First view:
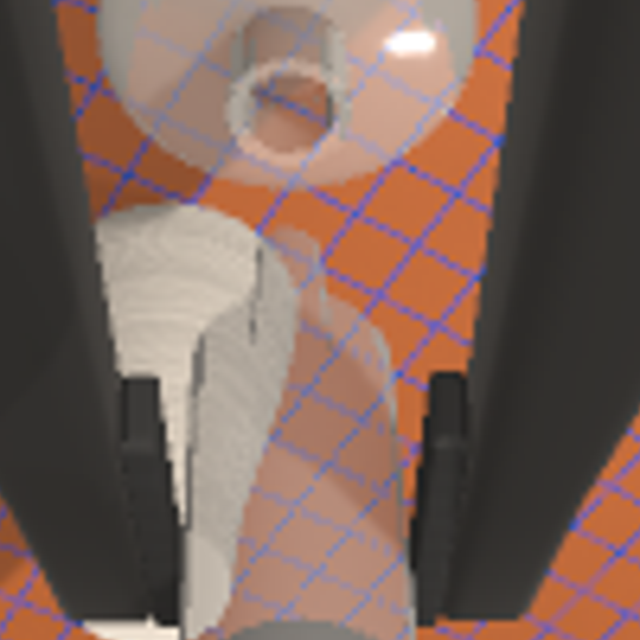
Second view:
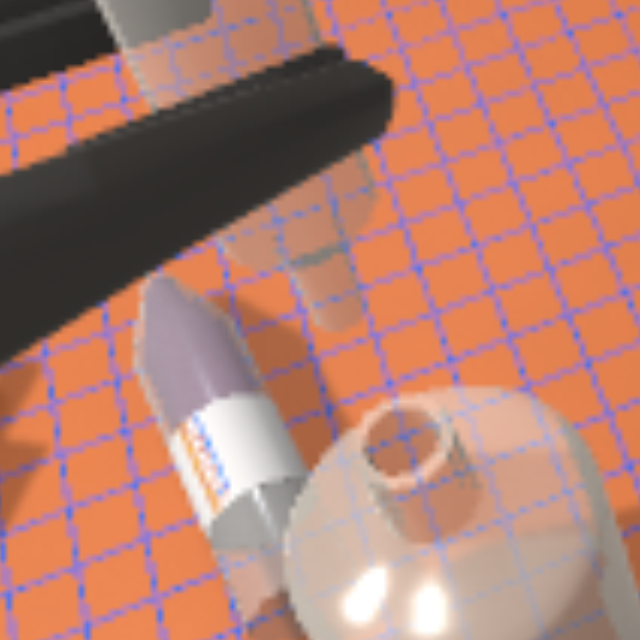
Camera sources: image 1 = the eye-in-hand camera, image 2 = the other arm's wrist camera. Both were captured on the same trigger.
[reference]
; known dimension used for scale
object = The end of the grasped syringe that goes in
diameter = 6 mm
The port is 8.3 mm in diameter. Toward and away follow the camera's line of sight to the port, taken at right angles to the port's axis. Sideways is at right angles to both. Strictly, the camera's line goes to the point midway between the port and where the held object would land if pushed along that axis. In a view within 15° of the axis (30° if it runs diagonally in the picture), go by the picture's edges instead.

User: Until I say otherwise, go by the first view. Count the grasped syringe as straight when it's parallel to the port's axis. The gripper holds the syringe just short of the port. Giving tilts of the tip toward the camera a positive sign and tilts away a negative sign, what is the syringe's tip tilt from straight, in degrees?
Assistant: +3°
